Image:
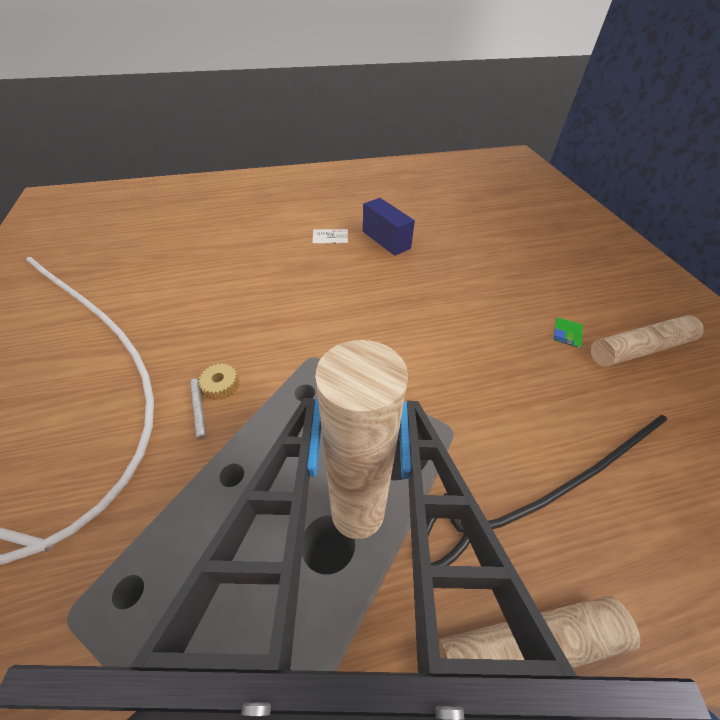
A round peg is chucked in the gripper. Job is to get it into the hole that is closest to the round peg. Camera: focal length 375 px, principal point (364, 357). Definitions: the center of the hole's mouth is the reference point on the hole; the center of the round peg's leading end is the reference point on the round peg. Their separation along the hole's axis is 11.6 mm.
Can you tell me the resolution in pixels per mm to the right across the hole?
2.2
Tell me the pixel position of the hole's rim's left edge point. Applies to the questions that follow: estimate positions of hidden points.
(300, 547)
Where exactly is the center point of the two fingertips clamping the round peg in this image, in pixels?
(360, 404)
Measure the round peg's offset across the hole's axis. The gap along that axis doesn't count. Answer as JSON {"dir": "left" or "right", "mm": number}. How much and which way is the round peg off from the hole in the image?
{"dir": "right", "mm": 14.6}
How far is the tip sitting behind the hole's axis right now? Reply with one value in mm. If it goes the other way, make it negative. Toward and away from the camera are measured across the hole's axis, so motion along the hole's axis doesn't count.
+9.4
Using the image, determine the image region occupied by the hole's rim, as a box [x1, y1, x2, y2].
[300, 515, 355, 574]
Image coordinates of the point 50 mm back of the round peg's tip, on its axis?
(359, 458)
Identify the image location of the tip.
(357, 510)
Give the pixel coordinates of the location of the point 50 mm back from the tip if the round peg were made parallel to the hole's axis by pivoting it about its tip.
(359, 464)
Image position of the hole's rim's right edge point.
(355, 540)
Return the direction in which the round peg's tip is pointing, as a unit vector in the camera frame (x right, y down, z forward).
[-0.02, 0.67, 0.74]
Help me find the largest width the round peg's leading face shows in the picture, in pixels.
54 px
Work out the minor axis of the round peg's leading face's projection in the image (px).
53 px
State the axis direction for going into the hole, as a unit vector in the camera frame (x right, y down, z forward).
[-0.02, 0.64, 0.77]
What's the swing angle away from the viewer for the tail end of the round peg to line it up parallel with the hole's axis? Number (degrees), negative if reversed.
-2.3
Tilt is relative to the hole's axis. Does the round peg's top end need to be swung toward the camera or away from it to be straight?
The top end needs to be swung toward the camera.
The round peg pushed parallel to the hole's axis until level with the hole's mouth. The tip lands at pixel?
(357, 518)
